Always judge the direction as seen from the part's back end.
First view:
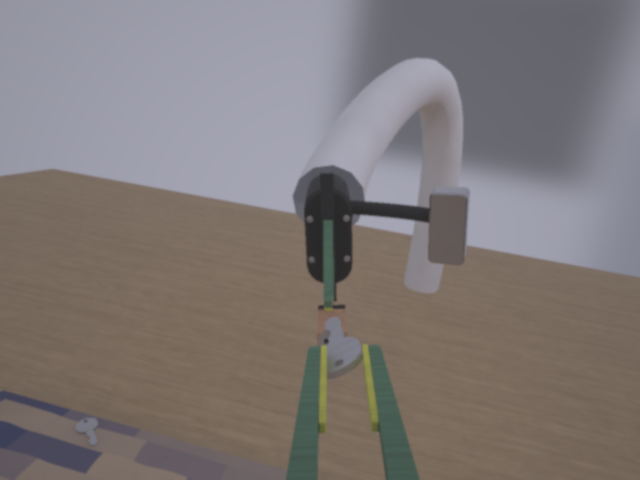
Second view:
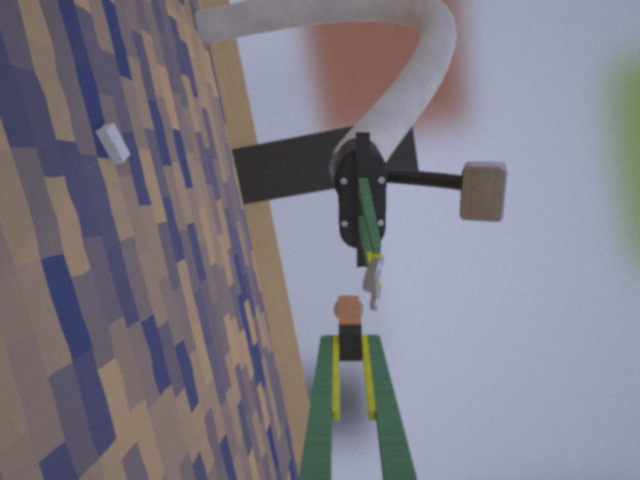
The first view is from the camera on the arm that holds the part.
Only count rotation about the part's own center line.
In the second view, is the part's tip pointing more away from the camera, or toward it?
toward
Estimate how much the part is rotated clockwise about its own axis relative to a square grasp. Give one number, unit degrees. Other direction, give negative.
-23.4
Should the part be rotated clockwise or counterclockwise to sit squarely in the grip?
clockwise
